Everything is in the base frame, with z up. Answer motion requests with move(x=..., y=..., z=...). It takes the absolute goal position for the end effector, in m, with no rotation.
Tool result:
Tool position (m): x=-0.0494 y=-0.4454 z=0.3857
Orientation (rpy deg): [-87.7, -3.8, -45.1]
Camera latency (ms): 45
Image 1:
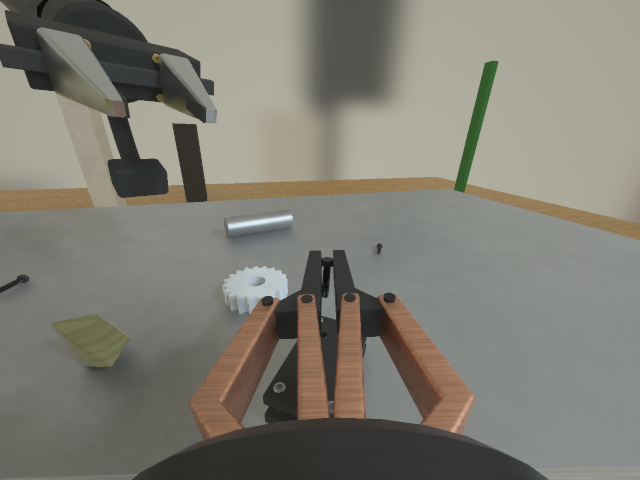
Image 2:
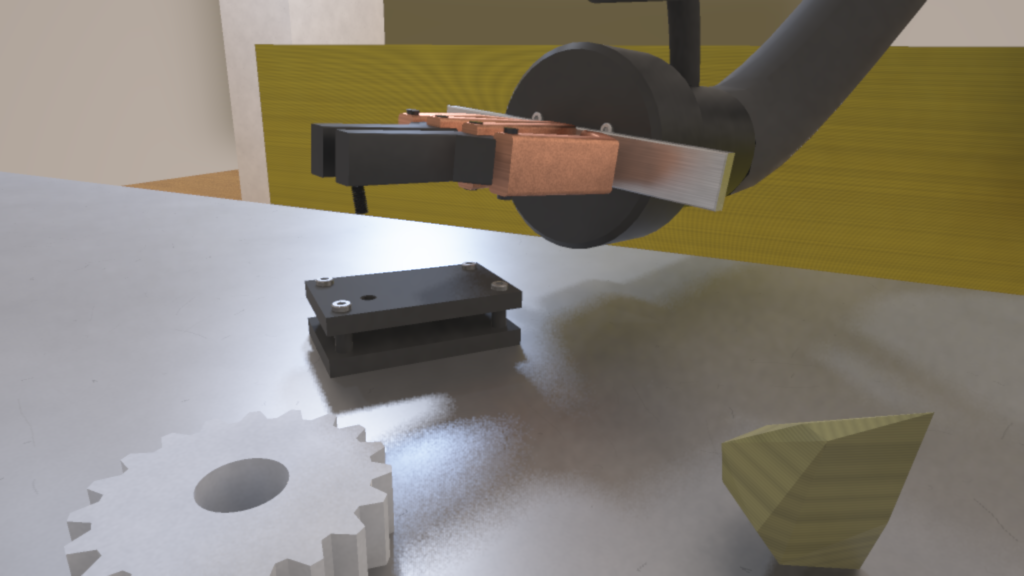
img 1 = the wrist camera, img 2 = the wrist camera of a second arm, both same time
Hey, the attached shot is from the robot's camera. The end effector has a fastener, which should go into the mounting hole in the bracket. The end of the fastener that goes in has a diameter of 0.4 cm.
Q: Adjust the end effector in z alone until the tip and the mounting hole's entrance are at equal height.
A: move(x=-0.0494, y=-0.4454, z=0.3596)
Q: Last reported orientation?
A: [-87.7, -3.8, -45.1]
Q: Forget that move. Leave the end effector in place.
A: move(x=-0.0494, y=-0.4454, z=0.3857)
